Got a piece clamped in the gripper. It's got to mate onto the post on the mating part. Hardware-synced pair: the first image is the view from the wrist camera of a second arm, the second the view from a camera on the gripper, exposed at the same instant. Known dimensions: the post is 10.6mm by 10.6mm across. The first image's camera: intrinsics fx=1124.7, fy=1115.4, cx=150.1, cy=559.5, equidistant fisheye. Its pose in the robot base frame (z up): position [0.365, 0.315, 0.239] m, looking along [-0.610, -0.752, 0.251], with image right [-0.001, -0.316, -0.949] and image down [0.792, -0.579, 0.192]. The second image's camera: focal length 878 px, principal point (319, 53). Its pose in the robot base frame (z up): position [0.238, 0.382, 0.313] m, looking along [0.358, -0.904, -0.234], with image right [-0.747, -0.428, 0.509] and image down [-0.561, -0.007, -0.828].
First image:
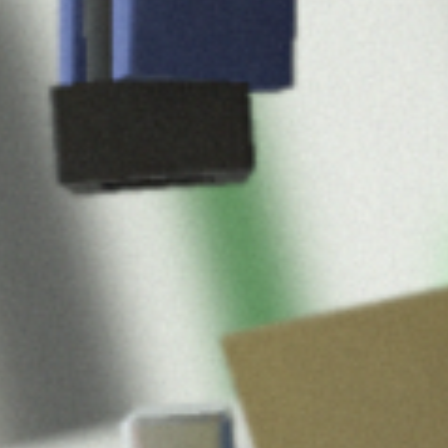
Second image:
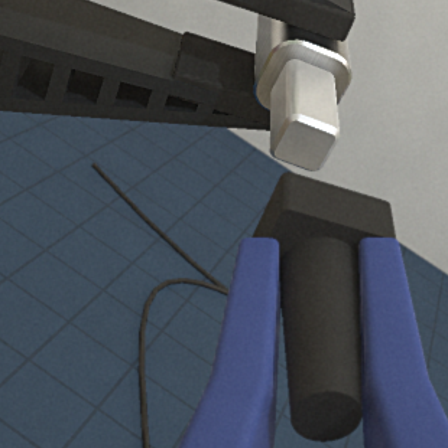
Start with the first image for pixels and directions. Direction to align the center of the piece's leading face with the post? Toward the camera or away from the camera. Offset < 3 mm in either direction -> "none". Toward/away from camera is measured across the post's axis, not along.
none

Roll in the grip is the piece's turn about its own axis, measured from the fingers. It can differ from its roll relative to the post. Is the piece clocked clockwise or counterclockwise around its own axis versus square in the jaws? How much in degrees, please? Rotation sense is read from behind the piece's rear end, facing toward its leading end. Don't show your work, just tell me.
Clockwise, 22.0°

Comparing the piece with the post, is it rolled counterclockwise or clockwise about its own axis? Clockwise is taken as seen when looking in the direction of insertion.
Counterclockwise

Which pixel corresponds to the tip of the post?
(178, 408)

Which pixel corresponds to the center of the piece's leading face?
(158, 183)

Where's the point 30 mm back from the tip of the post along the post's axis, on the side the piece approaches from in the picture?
(156, 106)

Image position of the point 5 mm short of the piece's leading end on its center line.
(154, 133)

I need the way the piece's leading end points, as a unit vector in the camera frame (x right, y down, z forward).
[0.07, 0.96, 0.25]

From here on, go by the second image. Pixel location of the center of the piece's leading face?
(317, 228)

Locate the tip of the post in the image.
(304, 145)

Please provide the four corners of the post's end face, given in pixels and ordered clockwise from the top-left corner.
(292, 118), (337, 135), (316, 172), (272, 156)

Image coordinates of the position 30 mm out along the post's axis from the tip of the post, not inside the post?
(308, 261)

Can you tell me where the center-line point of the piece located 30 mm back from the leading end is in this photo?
(324, 383)

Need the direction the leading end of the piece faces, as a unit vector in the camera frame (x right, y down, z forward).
[-0.03, -0.48, 0.87]

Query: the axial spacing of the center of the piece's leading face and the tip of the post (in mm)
22.4 mm

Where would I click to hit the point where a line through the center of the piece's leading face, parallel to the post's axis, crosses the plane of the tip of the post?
(312, 146)

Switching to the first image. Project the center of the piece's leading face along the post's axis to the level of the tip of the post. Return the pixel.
(175, 407)
